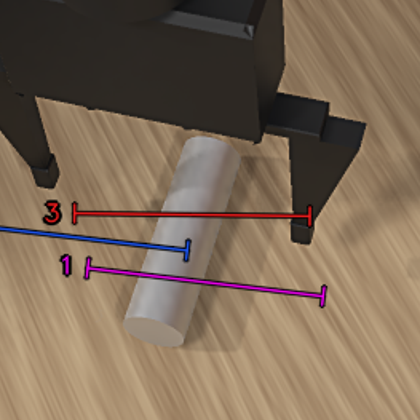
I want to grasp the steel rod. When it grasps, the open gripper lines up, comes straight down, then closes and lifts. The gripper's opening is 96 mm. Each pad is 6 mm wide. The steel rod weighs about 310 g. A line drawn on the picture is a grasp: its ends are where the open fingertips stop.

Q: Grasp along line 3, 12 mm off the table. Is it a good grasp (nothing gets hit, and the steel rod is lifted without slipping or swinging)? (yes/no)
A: yes
